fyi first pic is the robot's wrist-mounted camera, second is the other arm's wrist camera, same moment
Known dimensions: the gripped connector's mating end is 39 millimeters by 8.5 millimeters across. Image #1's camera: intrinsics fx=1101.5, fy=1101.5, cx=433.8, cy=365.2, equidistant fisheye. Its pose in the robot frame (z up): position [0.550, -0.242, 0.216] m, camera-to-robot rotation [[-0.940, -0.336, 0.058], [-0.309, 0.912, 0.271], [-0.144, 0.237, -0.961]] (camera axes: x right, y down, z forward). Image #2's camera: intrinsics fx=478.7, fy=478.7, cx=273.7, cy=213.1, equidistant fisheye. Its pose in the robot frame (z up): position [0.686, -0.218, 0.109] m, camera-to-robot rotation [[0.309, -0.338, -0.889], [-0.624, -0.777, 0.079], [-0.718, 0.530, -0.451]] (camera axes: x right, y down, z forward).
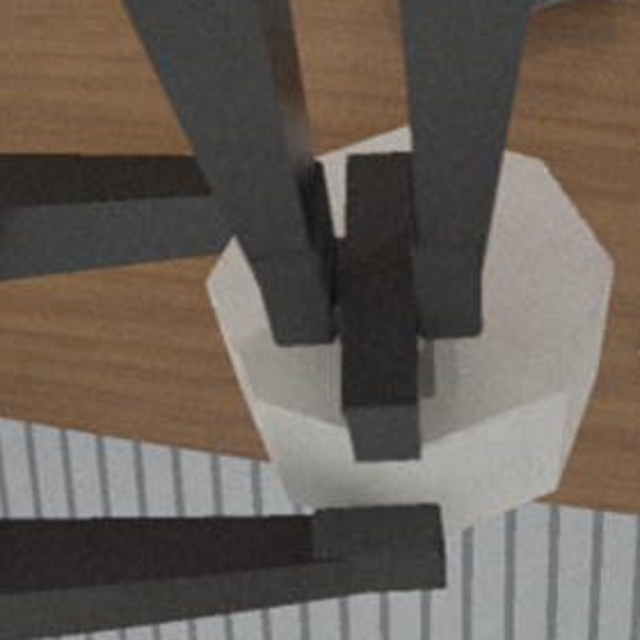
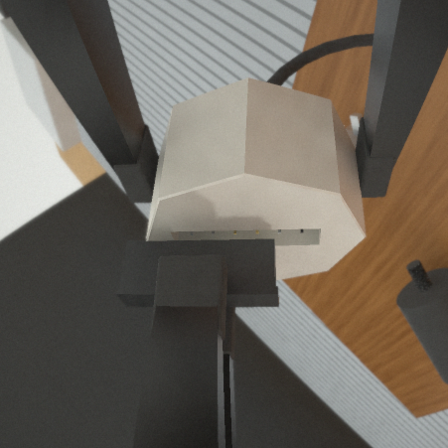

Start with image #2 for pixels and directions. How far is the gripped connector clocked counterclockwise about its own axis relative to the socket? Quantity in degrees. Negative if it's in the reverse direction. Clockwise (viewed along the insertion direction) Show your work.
Across its leading end, its midline runs from [131, 247] to [275, 245]
Matched to the socket, that would run from [131, 247] to [275, 245]
So it's rolled about 0°
Final answer: 0

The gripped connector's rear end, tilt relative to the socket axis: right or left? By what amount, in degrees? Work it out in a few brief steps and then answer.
Leading end at [201, 247]
10 mm back along its center line: [198, 282]
If it were straight, that would be at [198, 282]
The difference has a component of 0.0 px left
At about 3.91 px/mm, that's 0.0 / 3.91 = 0.0 mm
Its rear end leans asin(0.0 / 10) = 0° that way
Final answer: 0°

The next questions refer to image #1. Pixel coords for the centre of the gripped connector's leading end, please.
[387, 336]

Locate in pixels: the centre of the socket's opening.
[400, 282]

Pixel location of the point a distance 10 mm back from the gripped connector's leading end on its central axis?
[381, 293]

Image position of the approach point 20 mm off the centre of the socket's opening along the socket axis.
[390, 190]

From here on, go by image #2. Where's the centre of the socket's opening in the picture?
[246, 238]

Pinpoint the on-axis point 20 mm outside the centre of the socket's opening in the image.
[244, 309]

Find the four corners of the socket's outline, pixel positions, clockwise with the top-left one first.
[170, 231], [321, 228], [319, 244], [177, 247]

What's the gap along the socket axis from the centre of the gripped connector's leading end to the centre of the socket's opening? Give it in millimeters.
3.2 mm

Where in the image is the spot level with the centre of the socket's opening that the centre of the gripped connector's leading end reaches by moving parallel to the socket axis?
[202, 236]

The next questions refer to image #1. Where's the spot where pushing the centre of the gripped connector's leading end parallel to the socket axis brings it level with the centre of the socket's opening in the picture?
[389, 349]
